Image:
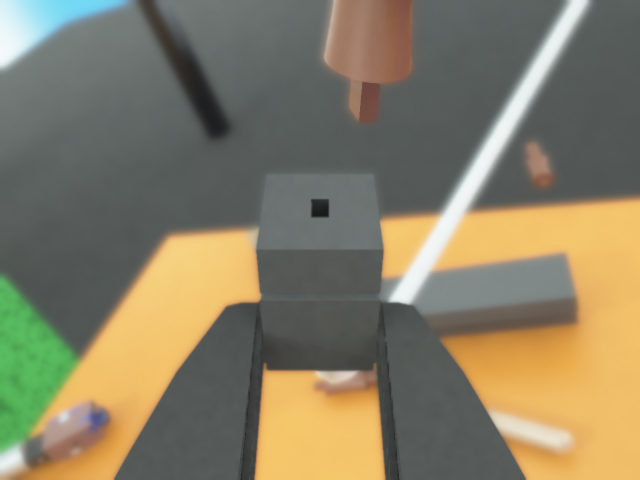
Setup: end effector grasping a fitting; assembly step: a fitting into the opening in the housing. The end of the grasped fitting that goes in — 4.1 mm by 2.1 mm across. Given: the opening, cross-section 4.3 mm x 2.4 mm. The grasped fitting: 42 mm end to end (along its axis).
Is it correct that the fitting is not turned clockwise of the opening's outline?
Yes
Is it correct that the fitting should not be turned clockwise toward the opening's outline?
No
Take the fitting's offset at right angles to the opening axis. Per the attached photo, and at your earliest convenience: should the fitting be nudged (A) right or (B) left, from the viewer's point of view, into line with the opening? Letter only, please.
B
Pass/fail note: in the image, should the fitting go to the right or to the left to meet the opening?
To the left
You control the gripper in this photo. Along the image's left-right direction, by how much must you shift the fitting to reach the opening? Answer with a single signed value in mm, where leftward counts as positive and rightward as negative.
+5 mm
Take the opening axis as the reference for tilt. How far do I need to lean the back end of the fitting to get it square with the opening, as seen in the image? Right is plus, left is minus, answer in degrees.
-2°
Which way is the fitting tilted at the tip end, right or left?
Left
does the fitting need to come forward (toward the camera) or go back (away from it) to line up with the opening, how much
back, 2 mm
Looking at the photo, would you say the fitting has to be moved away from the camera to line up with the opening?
Yes
